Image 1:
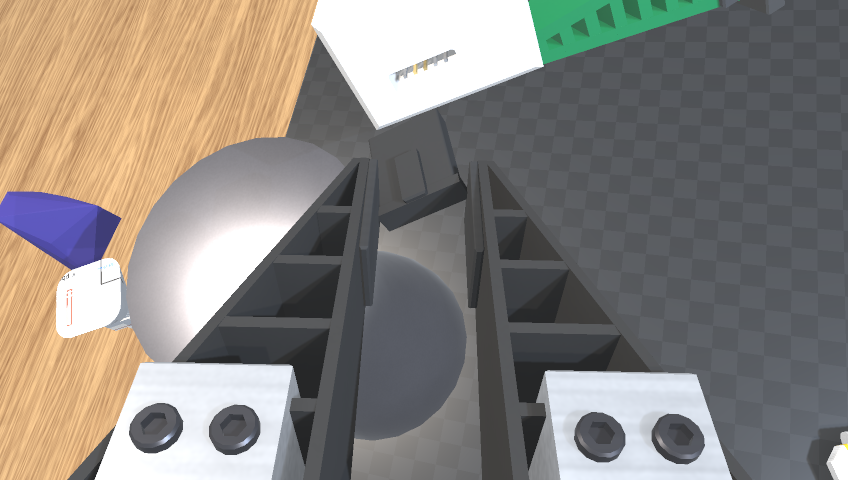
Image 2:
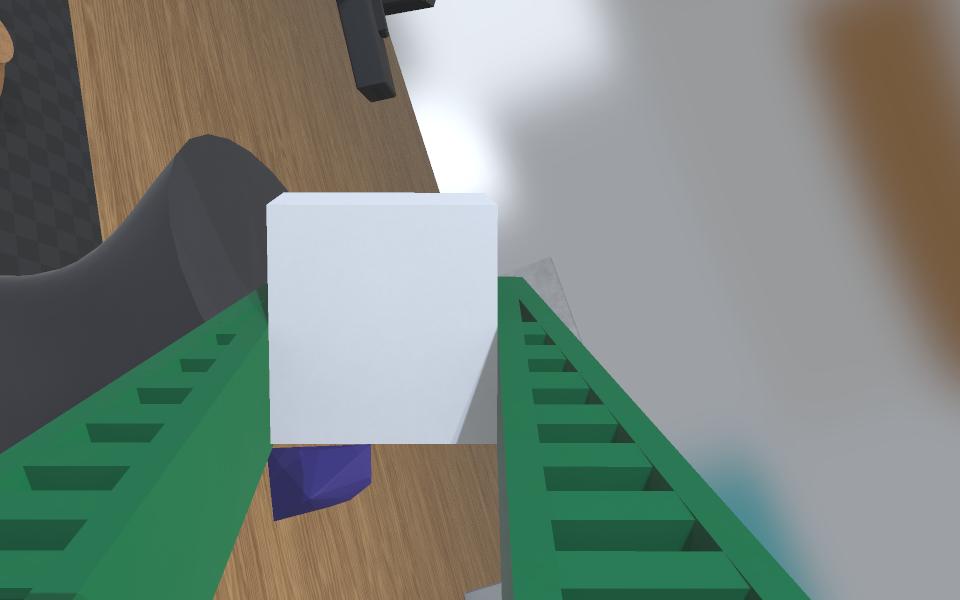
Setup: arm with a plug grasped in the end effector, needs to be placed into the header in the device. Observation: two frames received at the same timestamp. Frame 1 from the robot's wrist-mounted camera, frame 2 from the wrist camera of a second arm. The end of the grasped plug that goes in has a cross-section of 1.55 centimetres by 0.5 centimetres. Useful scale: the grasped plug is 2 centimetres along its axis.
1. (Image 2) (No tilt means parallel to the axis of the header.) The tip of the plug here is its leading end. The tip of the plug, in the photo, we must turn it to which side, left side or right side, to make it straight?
left

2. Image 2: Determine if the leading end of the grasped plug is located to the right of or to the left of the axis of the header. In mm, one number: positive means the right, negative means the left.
0.5

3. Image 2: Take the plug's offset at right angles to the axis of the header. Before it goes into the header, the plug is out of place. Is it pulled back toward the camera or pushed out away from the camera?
Pushed out

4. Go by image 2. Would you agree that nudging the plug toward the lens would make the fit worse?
No

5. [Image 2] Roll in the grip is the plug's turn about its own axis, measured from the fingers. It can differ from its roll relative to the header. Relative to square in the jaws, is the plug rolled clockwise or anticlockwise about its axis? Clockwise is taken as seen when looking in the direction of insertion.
anticlockwise

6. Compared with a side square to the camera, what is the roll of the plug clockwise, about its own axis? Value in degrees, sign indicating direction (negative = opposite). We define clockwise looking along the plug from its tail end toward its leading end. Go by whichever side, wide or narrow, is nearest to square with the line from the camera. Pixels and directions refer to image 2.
5

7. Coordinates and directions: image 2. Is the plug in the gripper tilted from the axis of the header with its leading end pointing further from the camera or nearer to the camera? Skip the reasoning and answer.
further

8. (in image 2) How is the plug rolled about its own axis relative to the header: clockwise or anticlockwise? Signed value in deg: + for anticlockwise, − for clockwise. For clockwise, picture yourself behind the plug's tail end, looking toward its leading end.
1
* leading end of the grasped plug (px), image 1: (406, 130)
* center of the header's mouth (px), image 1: (425, 72)
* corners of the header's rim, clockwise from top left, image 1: (387, 75), (453, 48), (463, 69), (398, 95)
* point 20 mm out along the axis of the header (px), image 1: (424, 125)
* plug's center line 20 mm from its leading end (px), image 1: (423, 206)
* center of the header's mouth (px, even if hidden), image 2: (376, 205)
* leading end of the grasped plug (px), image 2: (378, 93)
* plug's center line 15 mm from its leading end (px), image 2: (357, 2)
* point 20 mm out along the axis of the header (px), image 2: (375, 83)
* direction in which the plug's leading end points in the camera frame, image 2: [0.21, 0.97, 0.16]
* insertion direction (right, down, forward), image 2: [0.00, 1.00, 0.06]
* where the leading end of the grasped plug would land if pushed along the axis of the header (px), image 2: (379, 207)
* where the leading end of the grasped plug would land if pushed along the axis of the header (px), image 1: (409, 79)

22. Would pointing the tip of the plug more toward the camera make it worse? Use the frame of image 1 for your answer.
Yes

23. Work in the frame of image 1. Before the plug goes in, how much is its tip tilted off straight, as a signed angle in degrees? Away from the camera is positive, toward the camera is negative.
-8°
